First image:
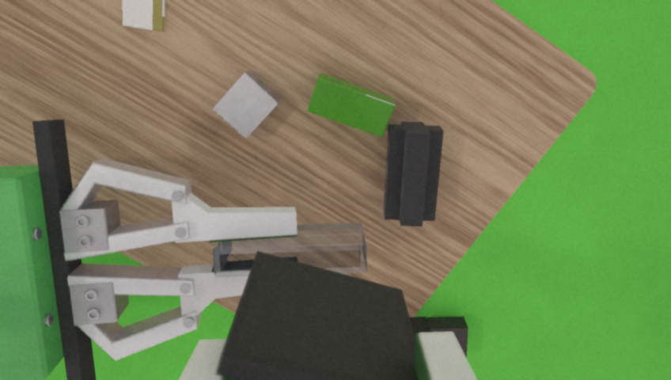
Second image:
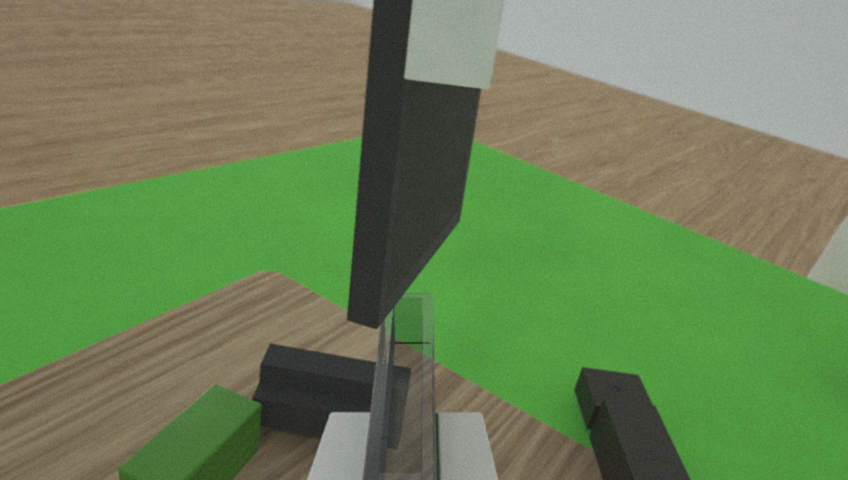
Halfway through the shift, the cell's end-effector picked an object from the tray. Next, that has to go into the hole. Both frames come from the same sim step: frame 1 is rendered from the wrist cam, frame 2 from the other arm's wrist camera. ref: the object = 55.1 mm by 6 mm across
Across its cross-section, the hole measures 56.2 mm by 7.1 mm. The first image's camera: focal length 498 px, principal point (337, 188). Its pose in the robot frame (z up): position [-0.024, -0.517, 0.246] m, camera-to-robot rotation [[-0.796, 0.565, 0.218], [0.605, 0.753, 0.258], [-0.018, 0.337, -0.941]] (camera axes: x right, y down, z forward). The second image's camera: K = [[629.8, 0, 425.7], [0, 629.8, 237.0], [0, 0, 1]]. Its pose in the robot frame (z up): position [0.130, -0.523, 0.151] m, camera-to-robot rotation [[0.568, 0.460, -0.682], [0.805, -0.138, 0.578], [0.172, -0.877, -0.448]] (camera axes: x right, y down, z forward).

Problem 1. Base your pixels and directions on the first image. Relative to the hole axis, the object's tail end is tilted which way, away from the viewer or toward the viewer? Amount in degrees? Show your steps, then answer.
Leading end at (328, 276)
50 mm back along its center line: (326, 361)
If it were straight, that would be at (325, 341)
The difference has a component of 20.8 px away from the viewer
At about 3.44 px/mm, that's 20.8 / 3.44 = 6.0 mm
Its tail end leans asin(6.0 / 50) = 7° that way, so its leading end points toward the viewer
Final answer: away, 7°

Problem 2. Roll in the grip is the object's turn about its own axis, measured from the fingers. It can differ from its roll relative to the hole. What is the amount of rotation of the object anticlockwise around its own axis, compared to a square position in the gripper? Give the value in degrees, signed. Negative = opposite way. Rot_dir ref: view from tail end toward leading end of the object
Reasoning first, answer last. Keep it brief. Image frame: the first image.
Across its leading end, its midline runs from (257, 257) to (397, 295)
Square in the fingers, that would run from (255, 279) to (401, 274)
So it's rolled about 18° clockwise
Final answer: -18

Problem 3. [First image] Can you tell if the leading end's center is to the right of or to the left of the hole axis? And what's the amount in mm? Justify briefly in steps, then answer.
Leading end at (328, 276), hole at (290, 260)
Gap along the axis ≈ 15.9 mm
Pushed straight in, it lands at (329, 263)
Its miss has a component of 38.7 px to the right
Scale that way ≈ 2.51 px/mm
Offset = 38.7 / 2.51 = 15.4 mm
Final answer: right, 15.4 mm

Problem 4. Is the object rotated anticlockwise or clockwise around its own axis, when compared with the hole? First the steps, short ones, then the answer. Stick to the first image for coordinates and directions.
Across its leading end, its midline runs from (257, 257) to (397, 295)
Matched to the hole, that would run from (255, 279) to (401, 274)
So it's rolled about 18° clockwise
Final answer: clockwise

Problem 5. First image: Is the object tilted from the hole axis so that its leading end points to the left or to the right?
left

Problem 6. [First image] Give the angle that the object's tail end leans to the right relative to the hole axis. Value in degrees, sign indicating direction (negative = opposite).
2
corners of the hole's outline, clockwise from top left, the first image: (219, 254), (360, 250), (360, 267), (220, 271)
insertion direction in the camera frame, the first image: [0.00, -0.17, 0.99]
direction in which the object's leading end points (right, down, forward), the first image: [-0.01, -0.29, 0.96]
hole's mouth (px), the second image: (404, 368)
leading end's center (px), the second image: (412, 264)
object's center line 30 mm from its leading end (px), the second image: (430, 131)
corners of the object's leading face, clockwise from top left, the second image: (439, 219), (456, 223), (375, 329), (350, 321)
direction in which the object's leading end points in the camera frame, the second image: [-0.12, 0.90, 0.43]
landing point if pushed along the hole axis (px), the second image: (413, 326)
